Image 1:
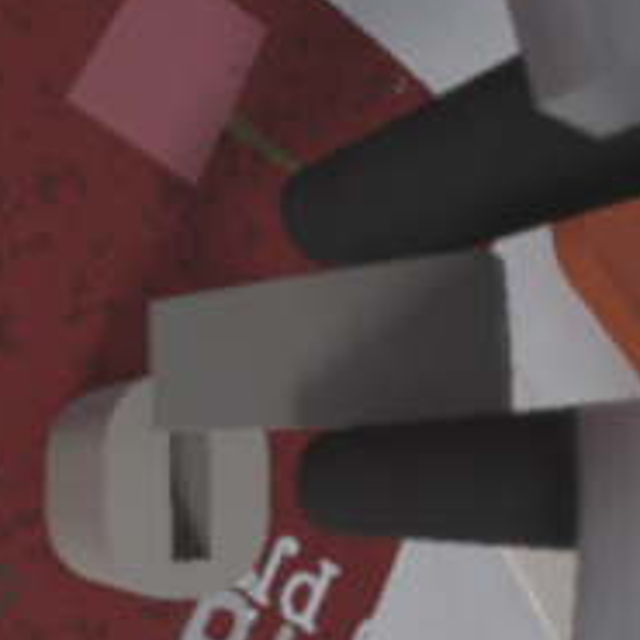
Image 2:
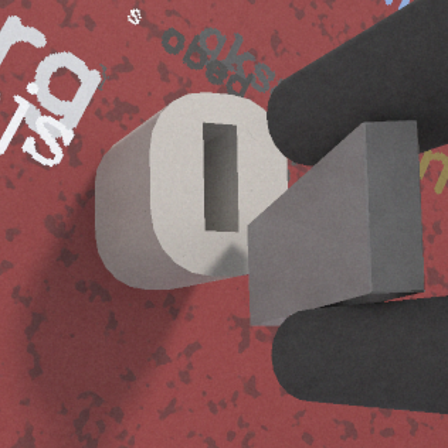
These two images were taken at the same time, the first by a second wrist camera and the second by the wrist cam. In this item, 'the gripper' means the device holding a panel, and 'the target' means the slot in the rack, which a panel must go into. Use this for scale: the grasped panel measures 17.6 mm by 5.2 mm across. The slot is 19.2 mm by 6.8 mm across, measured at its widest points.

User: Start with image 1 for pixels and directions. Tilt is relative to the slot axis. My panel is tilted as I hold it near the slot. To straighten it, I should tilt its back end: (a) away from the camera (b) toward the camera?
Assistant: b

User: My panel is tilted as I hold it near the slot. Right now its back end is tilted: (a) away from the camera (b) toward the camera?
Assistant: a

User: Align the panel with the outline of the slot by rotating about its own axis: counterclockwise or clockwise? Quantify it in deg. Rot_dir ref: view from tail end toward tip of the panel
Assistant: 0°

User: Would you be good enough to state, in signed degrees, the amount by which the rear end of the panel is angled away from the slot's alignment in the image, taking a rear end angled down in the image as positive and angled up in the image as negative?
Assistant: +4°

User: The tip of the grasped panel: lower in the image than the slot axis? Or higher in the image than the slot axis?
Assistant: Higher

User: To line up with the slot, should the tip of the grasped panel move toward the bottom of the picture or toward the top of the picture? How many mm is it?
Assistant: Down, 18.2 mm

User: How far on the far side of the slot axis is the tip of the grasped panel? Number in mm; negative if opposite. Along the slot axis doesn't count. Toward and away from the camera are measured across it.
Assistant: -3.8

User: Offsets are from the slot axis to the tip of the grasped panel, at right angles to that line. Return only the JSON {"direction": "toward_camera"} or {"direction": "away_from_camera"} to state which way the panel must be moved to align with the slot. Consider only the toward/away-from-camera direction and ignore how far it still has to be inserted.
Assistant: {"direction": "away_from_camera"}
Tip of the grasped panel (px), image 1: (162, 367)
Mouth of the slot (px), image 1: (190, 494)
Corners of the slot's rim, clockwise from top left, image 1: (169, 427), (209, 428), (211, 560), (170, 562)
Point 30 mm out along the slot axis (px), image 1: (320, 497)
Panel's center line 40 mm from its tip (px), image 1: (434, 342)
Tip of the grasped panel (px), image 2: (264, 275)
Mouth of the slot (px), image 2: (220, 177)
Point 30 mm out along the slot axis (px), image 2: (352, 118)
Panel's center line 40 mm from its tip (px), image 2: (359, 224)
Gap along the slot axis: 3.3 mm
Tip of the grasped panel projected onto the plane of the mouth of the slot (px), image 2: (252, 277)
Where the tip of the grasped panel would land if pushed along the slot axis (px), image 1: (151, 370)

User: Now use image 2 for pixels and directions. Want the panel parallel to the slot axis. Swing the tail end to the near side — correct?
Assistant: No

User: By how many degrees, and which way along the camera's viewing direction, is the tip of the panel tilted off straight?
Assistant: 21° away from the camera

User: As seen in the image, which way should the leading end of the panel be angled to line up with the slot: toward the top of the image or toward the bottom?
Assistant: top
